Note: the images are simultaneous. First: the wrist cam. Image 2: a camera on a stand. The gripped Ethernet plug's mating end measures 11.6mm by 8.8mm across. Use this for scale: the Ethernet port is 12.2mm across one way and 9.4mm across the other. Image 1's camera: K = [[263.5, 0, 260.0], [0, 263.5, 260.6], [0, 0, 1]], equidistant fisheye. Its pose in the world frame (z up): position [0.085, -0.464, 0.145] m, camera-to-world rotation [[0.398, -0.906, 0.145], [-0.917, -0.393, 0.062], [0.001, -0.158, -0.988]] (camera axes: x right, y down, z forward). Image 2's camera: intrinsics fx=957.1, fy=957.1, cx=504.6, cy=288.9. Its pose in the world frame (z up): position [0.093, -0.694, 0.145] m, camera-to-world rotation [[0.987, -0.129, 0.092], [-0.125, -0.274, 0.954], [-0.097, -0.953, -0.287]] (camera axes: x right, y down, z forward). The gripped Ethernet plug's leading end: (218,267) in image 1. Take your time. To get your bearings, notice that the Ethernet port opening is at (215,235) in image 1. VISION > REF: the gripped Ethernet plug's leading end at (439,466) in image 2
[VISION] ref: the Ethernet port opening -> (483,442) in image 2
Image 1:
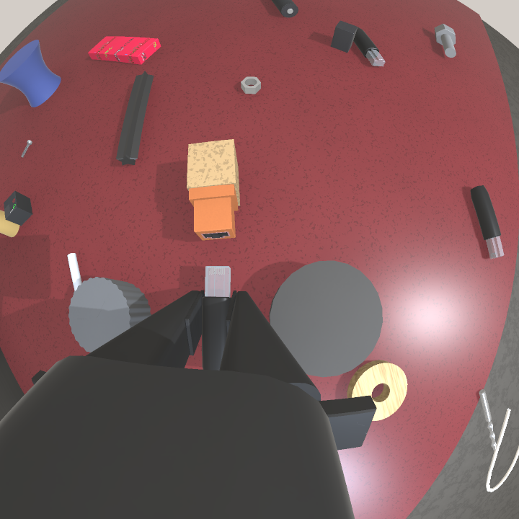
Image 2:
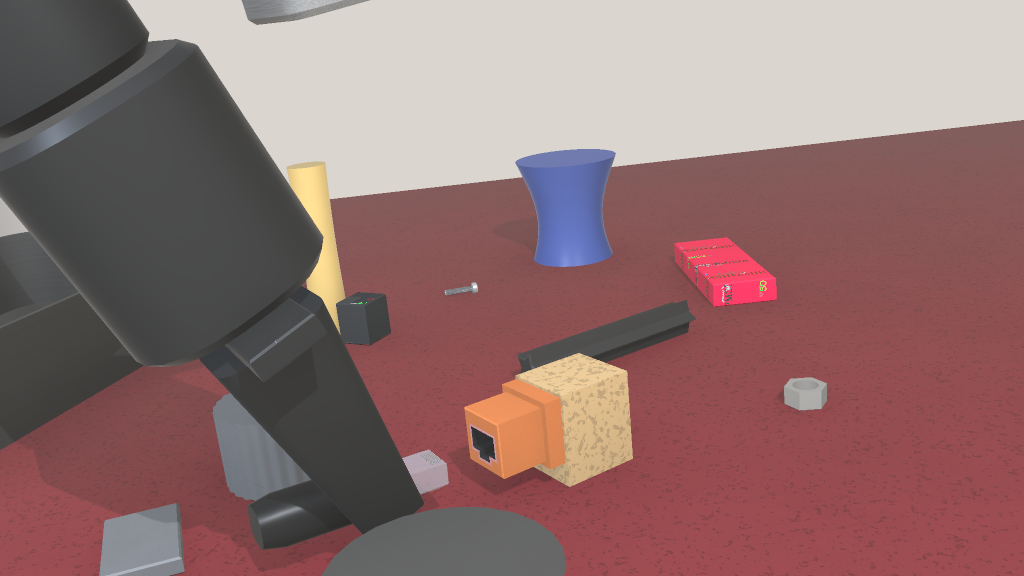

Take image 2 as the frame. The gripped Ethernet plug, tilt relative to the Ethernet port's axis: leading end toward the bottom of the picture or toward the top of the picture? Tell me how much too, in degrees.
down, 3°
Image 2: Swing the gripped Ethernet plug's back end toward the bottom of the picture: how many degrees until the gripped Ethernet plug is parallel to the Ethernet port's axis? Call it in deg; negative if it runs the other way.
3
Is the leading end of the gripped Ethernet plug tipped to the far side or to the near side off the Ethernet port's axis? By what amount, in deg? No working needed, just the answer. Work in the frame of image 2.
near side, 3°
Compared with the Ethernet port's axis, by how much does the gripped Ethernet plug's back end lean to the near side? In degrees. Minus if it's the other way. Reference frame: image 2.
-3
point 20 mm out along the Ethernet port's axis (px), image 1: (217,274)
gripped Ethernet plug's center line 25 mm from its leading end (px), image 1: (217,317)
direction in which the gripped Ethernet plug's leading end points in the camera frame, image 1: [0.00, -0.98, 0.18]
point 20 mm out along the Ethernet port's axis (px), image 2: (426,465)
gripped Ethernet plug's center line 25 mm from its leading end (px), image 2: (360,492)
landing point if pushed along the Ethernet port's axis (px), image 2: (484,448)
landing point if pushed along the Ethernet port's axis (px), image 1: (216,235)
